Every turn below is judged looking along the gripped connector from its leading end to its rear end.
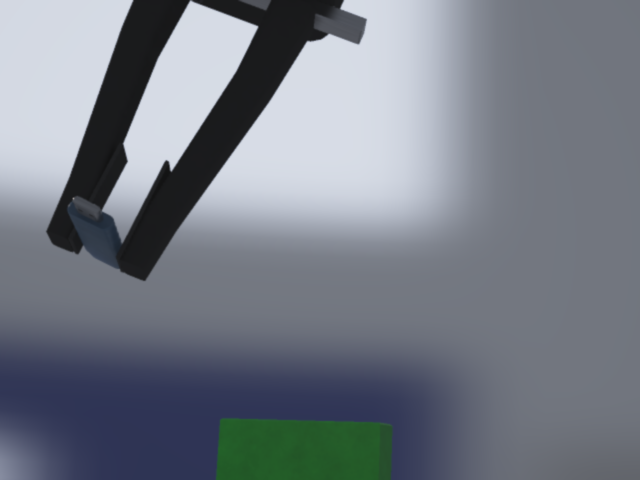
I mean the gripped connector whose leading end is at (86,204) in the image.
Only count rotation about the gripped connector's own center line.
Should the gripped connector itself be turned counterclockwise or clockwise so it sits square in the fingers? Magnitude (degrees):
5 degrees counterclockwise
